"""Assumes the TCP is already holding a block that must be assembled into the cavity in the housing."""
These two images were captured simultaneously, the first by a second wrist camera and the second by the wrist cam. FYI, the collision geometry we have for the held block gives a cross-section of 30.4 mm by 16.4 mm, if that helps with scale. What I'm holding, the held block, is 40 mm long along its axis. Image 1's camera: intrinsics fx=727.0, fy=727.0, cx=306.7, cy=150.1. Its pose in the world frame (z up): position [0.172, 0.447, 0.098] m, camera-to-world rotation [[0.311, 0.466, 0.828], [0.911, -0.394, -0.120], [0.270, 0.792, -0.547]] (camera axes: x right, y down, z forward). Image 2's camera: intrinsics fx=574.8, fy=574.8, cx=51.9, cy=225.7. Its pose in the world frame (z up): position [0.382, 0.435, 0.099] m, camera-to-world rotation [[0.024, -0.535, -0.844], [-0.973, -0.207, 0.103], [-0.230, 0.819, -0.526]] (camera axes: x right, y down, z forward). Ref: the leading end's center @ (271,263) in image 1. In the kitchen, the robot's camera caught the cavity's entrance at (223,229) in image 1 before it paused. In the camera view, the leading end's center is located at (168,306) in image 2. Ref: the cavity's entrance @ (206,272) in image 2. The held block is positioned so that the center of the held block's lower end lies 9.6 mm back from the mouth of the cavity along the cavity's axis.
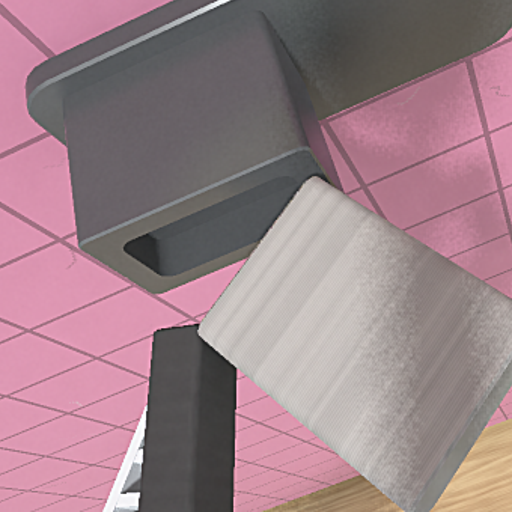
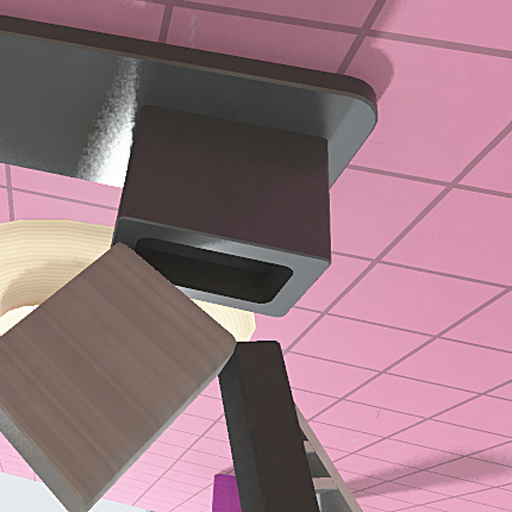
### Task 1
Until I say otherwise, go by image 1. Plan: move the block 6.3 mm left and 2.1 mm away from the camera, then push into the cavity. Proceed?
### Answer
Not yet. Tilt the block's back end 33° left and 7° away from the camera, pivoting on its leading end. Then make that move, and push it straight in.
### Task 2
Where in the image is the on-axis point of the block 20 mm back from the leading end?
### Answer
(368,335)
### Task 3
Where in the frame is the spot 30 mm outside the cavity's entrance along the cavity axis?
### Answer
(265,401)
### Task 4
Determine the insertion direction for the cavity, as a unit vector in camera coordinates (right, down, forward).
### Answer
[-0.27, -0.79, 0.55]
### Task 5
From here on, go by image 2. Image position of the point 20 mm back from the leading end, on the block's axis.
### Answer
(99,370)
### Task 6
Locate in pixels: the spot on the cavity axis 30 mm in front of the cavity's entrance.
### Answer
(191,414)
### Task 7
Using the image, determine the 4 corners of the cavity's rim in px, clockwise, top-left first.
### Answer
(138,234), (298,268), (267,305), (126,274)
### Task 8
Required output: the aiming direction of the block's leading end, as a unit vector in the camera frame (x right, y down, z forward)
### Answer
[0.73, -0.54, 0.42]
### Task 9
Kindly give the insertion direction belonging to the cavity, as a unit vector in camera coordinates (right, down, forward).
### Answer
[0.23, -0.82, 0.53]
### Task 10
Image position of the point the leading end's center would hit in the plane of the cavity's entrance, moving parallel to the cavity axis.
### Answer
(174,265)
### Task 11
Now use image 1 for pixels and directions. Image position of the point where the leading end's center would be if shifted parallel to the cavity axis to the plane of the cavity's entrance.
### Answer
(257,214)
